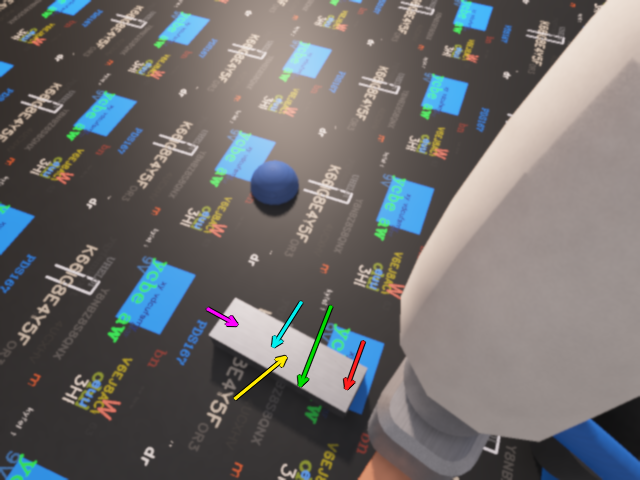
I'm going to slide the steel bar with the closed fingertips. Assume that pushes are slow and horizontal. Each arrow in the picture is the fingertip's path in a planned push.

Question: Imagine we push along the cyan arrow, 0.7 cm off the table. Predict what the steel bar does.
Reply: It slides, and turns counterclockwise by about 25° (seen from above).
